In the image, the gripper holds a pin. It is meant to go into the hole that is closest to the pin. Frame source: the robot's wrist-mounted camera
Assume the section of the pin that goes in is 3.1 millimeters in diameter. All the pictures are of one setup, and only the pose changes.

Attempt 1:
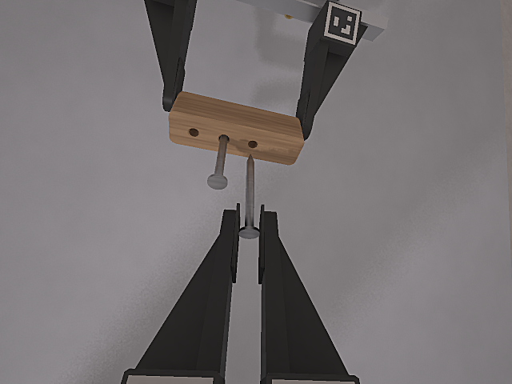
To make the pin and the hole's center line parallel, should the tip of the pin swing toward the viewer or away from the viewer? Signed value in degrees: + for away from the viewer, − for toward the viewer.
3.3
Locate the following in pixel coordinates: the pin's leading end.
[250, 154]

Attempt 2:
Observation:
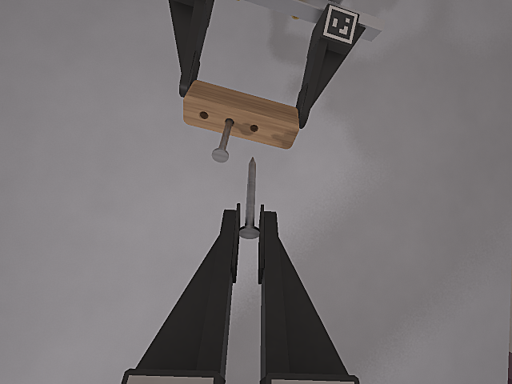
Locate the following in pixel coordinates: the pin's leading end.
[252, 157]

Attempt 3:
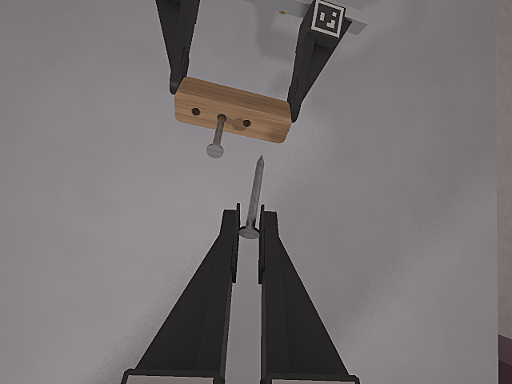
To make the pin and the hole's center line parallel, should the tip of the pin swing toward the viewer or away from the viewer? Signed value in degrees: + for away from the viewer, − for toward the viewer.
2.6
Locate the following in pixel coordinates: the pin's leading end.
[261, 155]

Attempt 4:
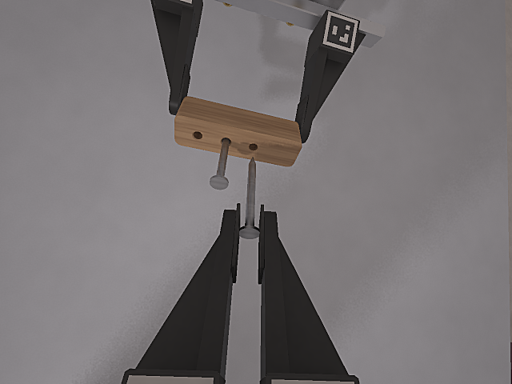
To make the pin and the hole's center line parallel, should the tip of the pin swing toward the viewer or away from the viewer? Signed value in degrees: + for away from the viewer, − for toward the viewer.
0.0
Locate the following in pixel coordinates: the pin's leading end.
[252, 157]
